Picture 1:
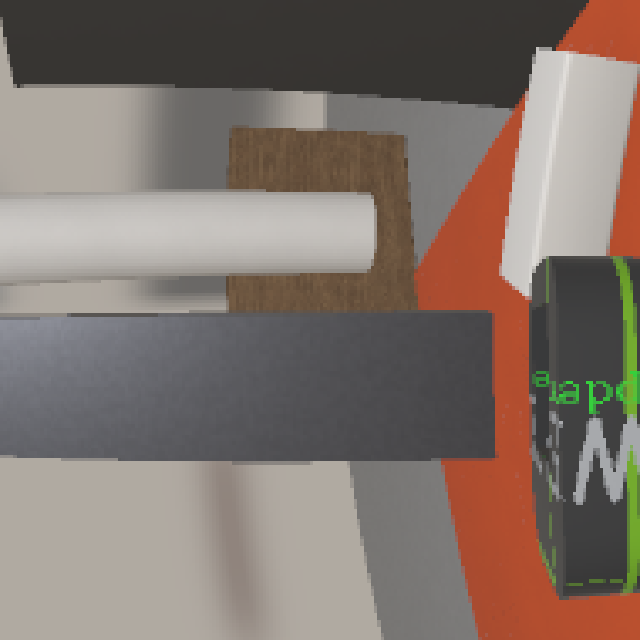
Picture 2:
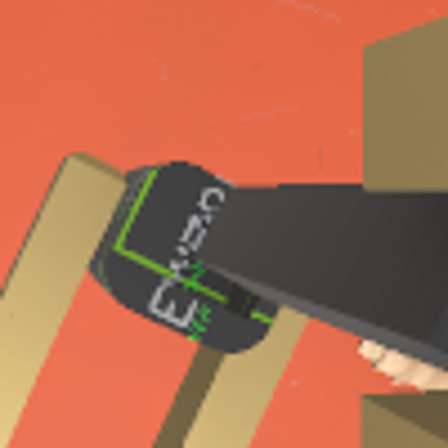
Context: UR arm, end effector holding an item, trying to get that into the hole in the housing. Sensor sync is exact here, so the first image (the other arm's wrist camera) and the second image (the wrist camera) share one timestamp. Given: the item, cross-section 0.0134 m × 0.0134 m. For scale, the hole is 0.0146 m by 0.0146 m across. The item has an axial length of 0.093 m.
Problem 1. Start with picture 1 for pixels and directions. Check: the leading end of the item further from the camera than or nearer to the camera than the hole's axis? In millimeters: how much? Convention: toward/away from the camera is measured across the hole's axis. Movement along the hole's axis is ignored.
further, 4.3 mm
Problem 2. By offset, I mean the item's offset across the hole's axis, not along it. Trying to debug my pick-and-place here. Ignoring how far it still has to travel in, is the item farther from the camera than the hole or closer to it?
Farther
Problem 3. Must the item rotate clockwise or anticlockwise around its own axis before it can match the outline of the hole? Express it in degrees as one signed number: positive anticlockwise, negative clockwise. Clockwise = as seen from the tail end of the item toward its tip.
3
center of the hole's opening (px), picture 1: (540, 381)
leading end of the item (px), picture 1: (491, 379)
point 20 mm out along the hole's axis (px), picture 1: (333, 384)
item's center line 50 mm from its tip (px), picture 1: (46, 381)
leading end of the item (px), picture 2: (247, 241)
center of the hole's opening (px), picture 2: (229, 263)
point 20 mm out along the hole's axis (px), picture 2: (258, 273)
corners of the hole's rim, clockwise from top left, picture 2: (209, 204), (285, 242), (248, 321), (171, 284)
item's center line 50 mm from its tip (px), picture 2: (349, 264)
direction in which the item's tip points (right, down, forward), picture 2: [-0.38, -0.04, 0.92]
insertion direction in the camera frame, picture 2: [-0.38, -0.03, 0.92]
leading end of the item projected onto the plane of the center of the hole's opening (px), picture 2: (240, 240)
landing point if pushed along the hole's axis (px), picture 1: (535, 378)
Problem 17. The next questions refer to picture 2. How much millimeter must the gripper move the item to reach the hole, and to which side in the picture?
2.0 mm to the left
